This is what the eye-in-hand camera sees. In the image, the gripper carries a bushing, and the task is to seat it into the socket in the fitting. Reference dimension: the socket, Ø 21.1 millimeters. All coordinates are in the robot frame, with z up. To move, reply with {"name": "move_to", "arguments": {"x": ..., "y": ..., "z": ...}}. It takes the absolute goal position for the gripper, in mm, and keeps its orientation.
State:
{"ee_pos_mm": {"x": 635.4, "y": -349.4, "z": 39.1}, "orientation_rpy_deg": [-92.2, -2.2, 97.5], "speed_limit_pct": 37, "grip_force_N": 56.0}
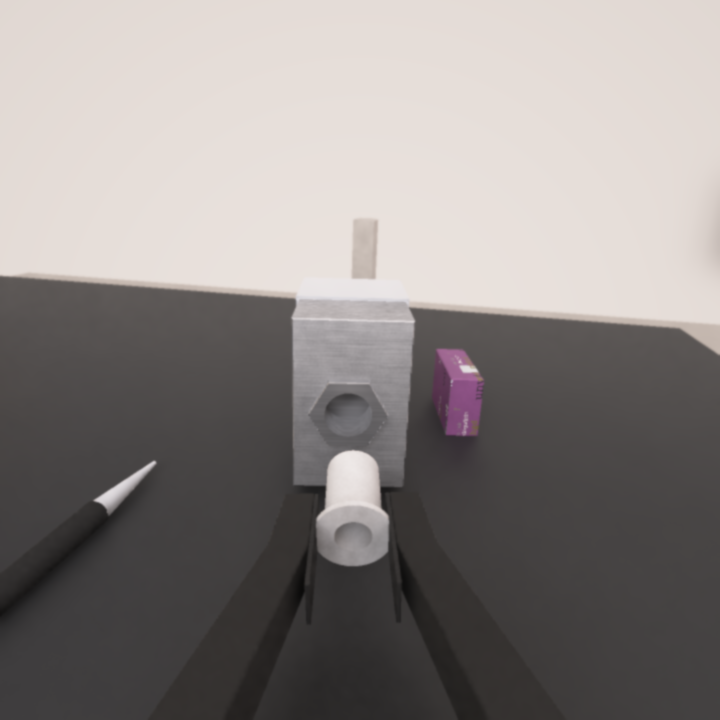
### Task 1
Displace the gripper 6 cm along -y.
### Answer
{"name": "move_to", "arguments": {"x": 635.4, "y": -409.4, "z": 39.1}}

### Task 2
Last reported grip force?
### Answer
56.0 N
